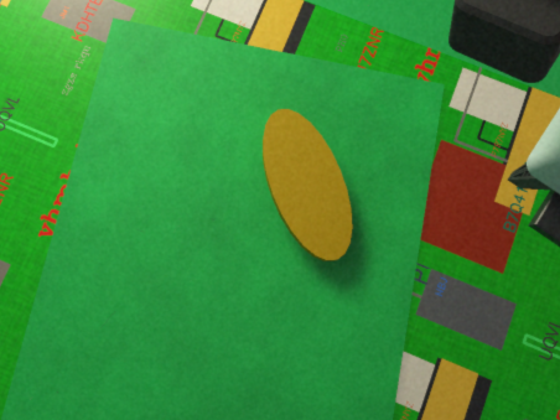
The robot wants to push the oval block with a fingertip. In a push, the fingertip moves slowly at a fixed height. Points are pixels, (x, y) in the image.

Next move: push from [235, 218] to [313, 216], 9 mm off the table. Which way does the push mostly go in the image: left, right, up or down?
right

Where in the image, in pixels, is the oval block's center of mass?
[305, 184]

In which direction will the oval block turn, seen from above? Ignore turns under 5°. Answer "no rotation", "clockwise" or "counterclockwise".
counterclockwise
